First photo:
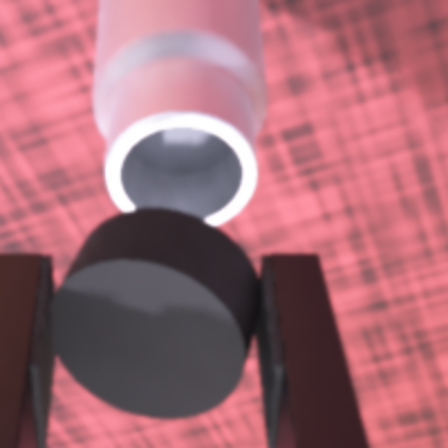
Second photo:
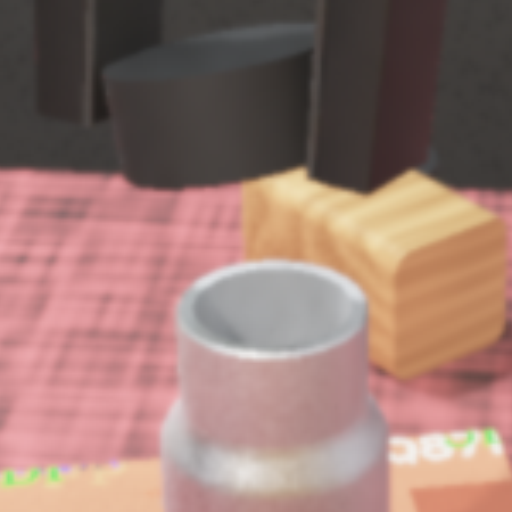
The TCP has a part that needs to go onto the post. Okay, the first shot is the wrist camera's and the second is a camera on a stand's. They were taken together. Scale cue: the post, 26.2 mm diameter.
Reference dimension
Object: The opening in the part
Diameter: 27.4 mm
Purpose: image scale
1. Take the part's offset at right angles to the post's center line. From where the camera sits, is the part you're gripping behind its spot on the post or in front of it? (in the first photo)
Behind
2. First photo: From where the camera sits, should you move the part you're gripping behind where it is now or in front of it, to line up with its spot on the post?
In front
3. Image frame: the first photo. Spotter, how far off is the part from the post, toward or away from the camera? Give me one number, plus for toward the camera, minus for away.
-4 mm
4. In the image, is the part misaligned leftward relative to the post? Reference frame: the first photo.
Yes
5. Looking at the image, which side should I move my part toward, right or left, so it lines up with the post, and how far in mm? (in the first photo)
Right, 2 mm
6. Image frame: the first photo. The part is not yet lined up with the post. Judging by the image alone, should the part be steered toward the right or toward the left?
Toward the right
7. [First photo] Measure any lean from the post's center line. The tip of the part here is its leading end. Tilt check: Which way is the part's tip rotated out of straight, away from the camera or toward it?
The tip is rotated 8° away from the camera.
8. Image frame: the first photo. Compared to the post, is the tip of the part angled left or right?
Right.
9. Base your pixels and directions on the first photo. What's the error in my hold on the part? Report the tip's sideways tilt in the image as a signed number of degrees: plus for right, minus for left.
14°
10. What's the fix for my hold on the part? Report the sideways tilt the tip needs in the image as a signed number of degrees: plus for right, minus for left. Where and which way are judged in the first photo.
-14°
